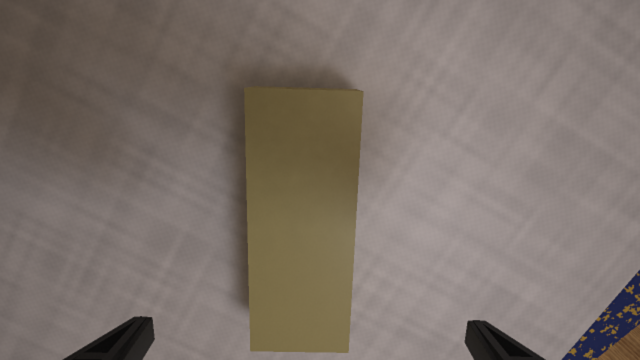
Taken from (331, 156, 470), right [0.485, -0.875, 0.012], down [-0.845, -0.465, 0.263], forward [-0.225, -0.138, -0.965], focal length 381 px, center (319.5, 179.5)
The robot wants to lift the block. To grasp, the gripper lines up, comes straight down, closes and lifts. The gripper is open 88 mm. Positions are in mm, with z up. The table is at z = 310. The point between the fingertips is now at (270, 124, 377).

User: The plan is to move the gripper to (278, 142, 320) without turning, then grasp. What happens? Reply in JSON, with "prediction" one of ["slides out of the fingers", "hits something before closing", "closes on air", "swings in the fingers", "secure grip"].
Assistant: {"prediction": "secure grip"}
